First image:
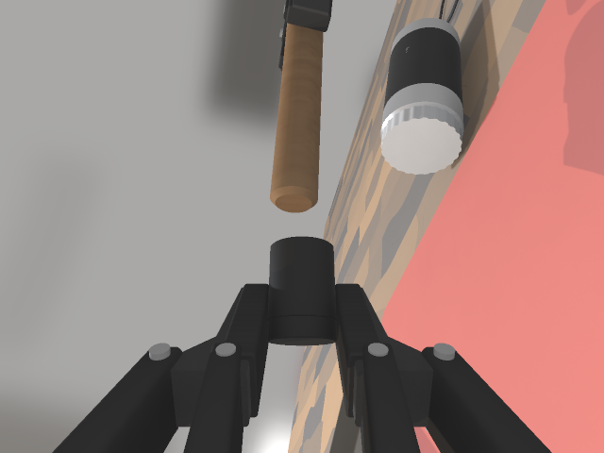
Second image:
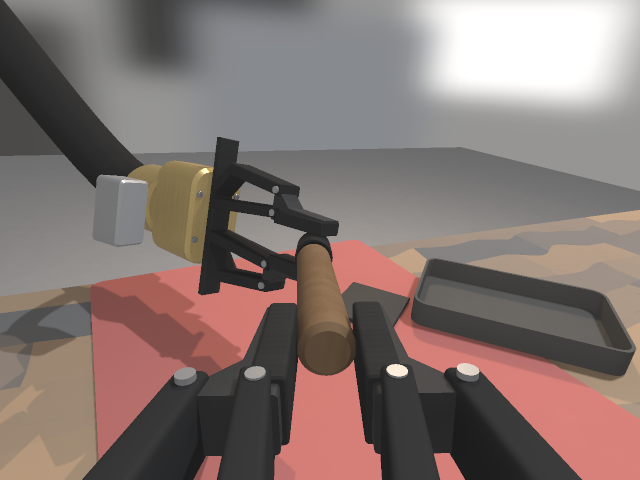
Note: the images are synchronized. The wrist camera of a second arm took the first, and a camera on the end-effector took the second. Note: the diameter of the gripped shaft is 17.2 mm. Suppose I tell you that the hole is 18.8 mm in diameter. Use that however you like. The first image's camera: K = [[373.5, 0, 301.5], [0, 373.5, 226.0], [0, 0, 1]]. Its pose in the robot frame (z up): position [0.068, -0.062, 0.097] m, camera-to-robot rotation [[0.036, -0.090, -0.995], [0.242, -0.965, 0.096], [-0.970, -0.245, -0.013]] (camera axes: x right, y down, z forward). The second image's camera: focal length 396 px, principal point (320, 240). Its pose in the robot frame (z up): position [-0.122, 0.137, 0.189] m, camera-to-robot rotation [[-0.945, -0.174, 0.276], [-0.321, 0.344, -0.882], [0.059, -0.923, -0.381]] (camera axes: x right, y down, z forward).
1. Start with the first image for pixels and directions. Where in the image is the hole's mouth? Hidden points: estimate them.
(301, 247)
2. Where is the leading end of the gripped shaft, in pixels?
(293, 203)
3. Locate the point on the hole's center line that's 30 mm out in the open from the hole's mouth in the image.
(301, 172)
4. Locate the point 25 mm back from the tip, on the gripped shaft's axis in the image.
(297, 147)
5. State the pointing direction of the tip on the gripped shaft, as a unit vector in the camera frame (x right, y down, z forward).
[-0.05, 0.89, -0.45]
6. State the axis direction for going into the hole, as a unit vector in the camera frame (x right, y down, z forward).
[0.00, 0.92, -0.40]
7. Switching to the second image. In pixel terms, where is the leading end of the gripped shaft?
(313, 258)
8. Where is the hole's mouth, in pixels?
(313, 258)
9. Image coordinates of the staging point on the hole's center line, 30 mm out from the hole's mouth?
(313, 271)
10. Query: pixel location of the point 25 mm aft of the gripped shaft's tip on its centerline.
(315, 273)
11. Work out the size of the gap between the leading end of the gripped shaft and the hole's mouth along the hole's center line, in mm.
16.3
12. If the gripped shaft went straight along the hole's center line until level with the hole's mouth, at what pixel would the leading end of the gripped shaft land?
(313, 252)
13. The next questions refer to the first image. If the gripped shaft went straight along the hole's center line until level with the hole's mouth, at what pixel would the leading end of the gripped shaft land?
(293, 247)
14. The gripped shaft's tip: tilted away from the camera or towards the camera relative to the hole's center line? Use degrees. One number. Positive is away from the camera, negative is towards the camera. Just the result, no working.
-3
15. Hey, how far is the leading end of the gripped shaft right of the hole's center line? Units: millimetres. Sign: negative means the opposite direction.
-3.0
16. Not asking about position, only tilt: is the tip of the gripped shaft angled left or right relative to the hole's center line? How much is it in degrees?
3 deg left
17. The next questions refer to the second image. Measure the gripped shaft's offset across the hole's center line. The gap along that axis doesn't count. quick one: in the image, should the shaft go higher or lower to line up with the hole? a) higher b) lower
b
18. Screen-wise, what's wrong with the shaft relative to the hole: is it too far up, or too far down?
It's too far up on the screen.
